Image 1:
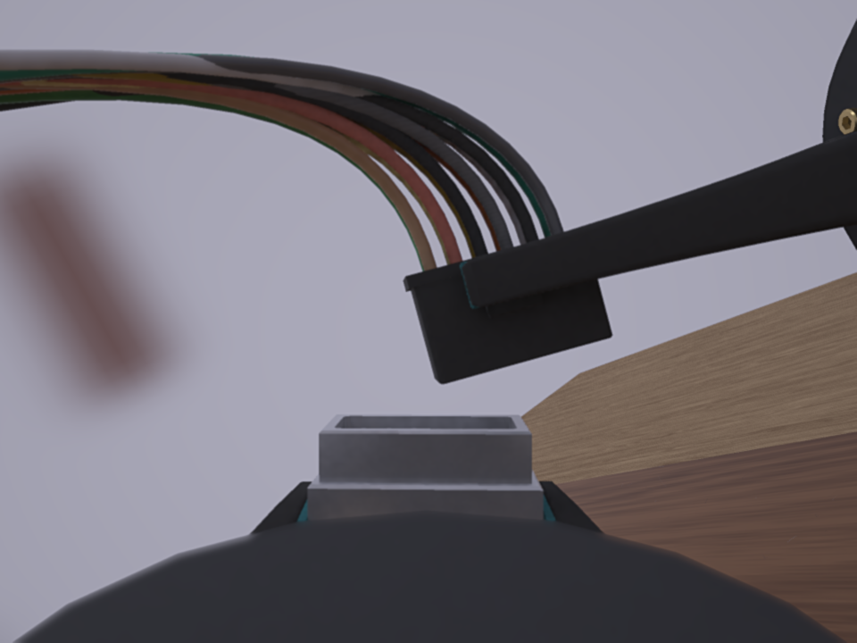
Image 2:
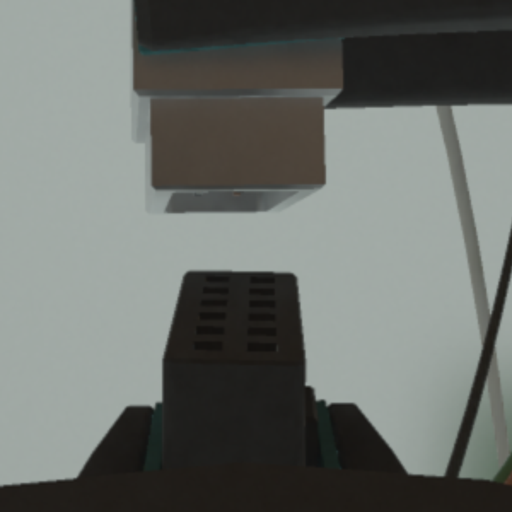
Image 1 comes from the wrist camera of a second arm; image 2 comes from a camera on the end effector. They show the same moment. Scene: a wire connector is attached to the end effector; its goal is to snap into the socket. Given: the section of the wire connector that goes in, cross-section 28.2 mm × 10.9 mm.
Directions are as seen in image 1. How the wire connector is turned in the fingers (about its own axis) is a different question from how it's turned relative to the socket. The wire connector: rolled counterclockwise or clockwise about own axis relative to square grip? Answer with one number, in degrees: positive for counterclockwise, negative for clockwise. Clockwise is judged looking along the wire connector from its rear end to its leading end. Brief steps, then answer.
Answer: Across its leading end, its midline runs from [437, 382] to [603, 336]
Square in the fingers, that would run from [437, 382] to [604, 336]
So it's rolled about 1° counterclockwise
Answer: 1
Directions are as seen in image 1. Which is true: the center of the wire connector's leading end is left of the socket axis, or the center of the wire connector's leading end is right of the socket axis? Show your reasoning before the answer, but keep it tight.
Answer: Leading end at [521, 359], socket at [426, 422]
Gap along the axis ≈ 10.3 mm
Pushed straight in, it lands at [520, 422]
Its miss has a component of 94.6 px right
Scale that way ≈ 6.17 px/mm
Offset = 94.6 / 6.17 = 15.3 mm
Answer: right
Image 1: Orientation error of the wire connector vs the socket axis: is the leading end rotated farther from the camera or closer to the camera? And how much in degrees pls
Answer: 0°
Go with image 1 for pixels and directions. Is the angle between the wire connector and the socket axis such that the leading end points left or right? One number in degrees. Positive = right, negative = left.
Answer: 15
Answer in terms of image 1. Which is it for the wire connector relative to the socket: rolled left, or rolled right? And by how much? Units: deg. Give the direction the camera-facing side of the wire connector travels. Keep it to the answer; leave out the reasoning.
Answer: 6° right
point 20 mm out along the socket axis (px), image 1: [425, 299]
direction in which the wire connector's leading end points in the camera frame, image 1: [0.26, 0.96, 0.03]
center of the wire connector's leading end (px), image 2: [237, 309]
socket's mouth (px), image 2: [224, 203]
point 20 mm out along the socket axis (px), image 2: [228, 410]
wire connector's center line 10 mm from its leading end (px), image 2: [236, 422]
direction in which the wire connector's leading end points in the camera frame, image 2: [0.01, -0.99, -0.11]
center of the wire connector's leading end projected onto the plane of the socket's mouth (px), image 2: [235, 190]
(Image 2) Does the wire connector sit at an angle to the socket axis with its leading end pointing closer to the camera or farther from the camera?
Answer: closer
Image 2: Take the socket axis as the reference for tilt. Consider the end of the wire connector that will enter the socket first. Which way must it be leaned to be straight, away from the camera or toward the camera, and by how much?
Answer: Away from the camera, 15°
